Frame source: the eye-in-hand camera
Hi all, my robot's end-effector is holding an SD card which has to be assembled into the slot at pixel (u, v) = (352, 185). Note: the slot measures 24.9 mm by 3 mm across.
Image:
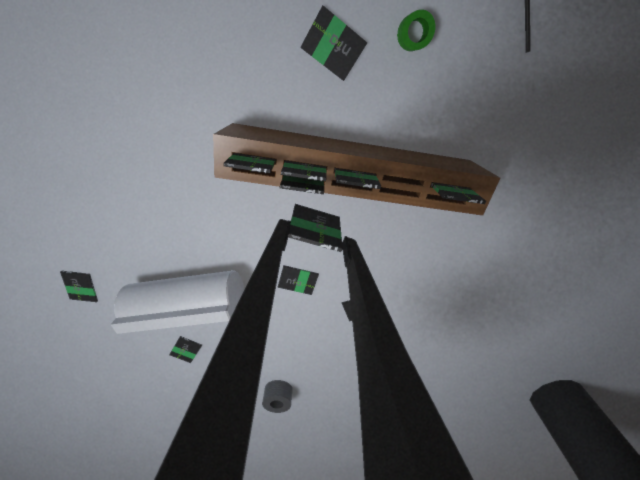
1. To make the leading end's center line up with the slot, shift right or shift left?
Right

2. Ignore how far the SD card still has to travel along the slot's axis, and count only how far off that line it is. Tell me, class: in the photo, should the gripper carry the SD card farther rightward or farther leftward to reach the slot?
It should carry it farther rightward.

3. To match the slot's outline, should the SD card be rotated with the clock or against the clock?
against

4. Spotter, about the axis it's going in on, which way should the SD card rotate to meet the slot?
Counterclockwise
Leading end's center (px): (317, 211)
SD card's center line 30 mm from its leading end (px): (315, 240)
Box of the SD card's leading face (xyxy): [294, 203, 339, 219]
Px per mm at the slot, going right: 1.7
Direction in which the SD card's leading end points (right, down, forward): [0.02, -0.50, 0.87]
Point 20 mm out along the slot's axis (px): (356, 198)
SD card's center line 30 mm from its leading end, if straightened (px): (316, 240)
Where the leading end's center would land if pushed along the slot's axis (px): (317, 190)
